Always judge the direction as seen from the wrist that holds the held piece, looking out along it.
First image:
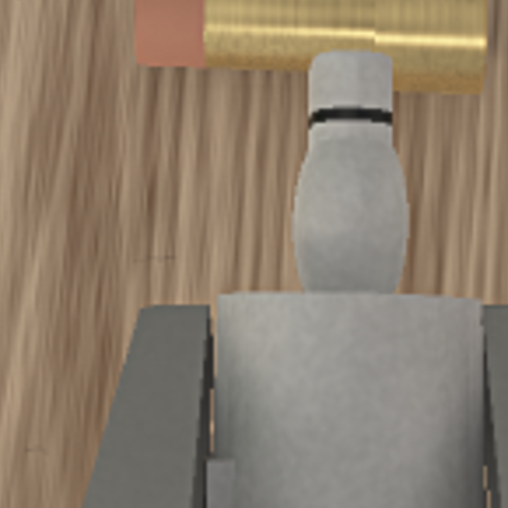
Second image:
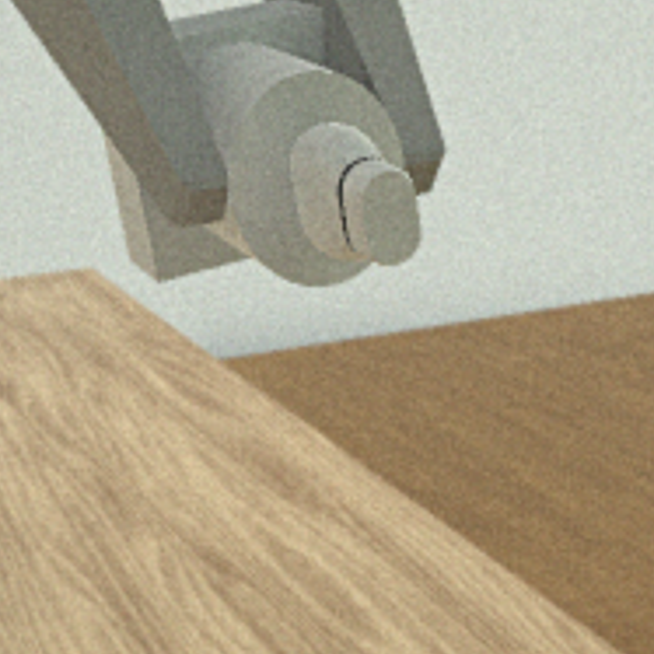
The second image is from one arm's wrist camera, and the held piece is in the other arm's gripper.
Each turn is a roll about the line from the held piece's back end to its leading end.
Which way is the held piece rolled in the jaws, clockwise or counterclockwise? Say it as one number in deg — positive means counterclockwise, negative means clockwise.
-7
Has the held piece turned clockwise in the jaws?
Yes
